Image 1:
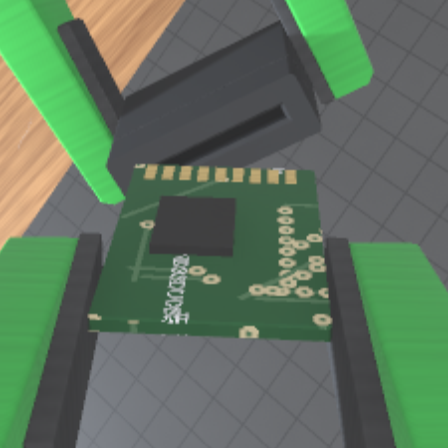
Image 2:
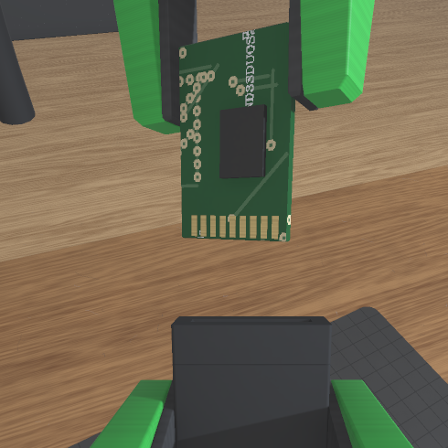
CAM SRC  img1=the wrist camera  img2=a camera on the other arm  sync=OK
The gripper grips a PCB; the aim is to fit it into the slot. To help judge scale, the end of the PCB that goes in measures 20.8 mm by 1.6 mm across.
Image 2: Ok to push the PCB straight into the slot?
No. Tilt the PCB's rear end 2.1° farther from the camera, pivoting on its leading end. Turn it 29.0° counterclockwise, as seen from its rear end. Move the PCB 3.3 mm right and 2.3 mm farther from the camera. Then push it straight in.
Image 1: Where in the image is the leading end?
(224, 172)
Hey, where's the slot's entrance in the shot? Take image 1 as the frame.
(212, 147)
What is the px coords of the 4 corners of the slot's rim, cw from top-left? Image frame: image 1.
(140, 174), (280, 107), (287, 119), (147, 185)
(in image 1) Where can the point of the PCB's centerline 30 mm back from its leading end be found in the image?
(209, 321)
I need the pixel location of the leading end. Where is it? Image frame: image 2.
(232, 239)
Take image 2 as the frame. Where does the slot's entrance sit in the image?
(251, 320)
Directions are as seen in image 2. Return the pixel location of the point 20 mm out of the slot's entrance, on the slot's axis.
(251, 208)
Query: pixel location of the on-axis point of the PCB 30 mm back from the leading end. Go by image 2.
(234, 45)
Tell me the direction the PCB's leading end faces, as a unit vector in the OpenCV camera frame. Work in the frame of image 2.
[-0.02, 0.97, 0.22]
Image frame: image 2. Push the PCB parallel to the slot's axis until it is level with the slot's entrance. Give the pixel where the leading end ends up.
(233, 322)
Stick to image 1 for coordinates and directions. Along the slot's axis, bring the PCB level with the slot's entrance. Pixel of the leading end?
(225, 122)
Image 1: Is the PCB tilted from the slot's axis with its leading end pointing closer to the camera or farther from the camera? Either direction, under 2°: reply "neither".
neither
